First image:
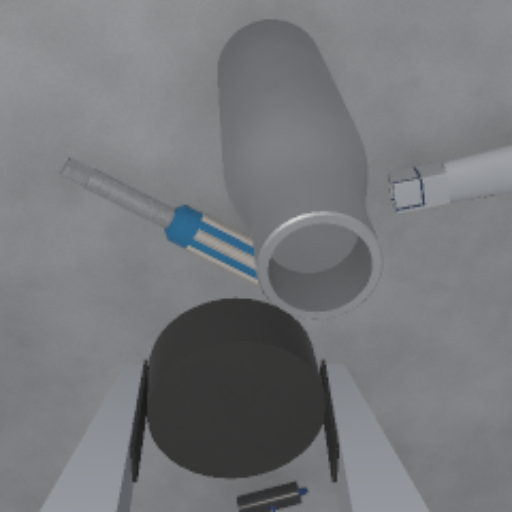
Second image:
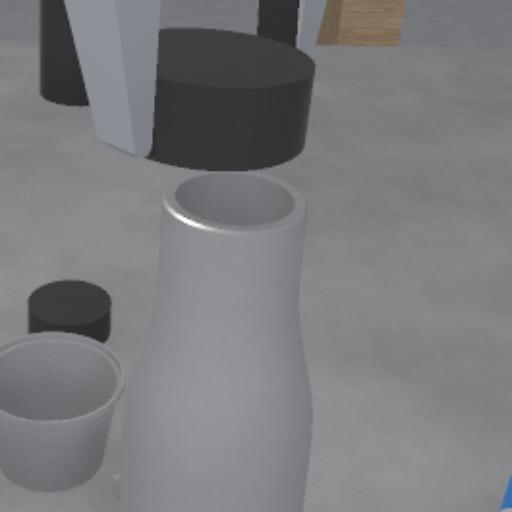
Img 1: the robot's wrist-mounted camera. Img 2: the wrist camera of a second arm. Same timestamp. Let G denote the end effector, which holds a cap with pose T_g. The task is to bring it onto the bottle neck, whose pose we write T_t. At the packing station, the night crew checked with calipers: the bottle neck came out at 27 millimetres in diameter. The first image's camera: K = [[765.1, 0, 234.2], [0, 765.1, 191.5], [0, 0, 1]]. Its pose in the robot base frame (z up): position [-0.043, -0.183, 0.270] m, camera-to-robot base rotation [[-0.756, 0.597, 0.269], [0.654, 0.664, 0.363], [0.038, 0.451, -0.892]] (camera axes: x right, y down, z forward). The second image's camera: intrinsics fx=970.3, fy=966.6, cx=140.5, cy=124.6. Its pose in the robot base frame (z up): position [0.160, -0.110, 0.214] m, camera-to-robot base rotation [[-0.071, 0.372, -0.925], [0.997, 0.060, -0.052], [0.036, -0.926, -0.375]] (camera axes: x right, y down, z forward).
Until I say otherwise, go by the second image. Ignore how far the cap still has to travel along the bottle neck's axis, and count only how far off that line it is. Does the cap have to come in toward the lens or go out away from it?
out

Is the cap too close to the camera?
Yes.

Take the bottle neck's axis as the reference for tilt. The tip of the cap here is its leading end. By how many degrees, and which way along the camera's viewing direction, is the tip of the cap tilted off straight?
2° toward the camera

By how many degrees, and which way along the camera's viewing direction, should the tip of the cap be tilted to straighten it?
2° away from the camera

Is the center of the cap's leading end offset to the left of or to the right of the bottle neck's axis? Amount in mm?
5.9 mm left

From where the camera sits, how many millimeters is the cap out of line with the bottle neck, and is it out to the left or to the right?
5.9 mm, to the left
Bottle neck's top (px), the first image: (320, 268)
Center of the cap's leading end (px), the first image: (232, 365)
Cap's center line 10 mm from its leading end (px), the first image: (236, 402)
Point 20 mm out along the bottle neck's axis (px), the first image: (334, 326)
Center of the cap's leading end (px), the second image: (204, 132)
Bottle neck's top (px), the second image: (234, 197)
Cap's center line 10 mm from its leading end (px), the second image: (210, 72)
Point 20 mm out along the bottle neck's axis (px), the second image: (242, 97)
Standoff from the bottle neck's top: 20.9 mm
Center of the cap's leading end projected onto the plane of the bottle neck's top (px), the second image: (197, 247)
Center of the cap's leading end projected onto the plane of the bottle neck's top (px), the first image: (228, 302)

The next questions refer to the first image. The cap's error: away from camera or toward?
Away from the camera.

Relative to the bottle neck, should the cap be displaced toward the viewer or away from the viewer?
Toward the viewer

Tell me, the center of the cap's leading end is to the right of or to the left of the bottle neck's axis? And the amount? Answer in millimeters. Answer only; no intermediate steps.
20.4 mm left
